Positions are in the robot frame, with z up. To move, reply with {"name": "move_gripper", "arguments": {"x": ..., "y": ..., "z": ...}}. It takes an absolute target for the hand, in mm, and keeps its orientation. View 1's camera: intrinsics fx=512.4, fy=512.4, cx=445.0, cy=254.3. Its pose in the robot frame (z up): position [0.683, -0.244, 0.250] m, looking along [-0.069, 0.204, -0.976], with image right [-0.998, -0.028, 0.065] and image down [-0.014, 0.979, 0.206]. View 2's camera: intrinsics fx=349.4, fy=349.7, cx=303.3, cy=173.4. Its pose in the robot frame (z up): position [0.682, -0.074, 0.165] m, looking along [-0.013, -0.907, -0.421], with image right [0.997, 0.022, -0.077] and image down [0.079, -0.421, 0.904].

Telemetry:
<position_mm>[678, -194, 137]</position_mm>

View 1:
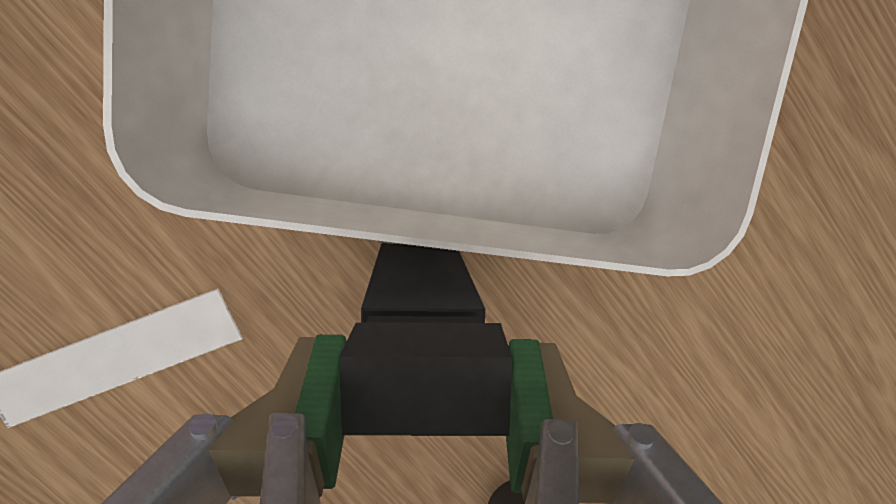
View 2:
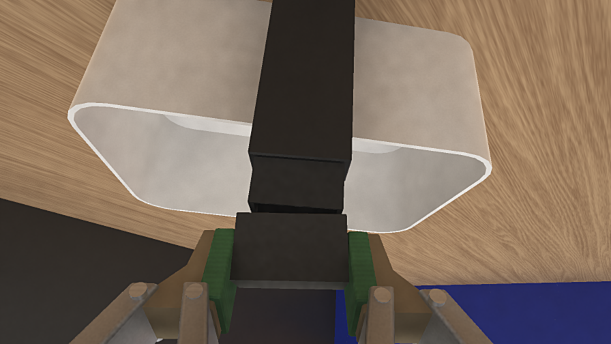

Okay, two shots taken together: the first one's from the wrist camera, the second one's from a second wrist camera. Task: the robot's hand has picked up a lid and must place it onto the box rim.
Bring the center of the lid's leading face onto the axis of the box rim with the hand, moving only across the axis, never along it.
{"name": "move_gripper", "arguments": {"x": 679, "y": -191, "z": 137}}
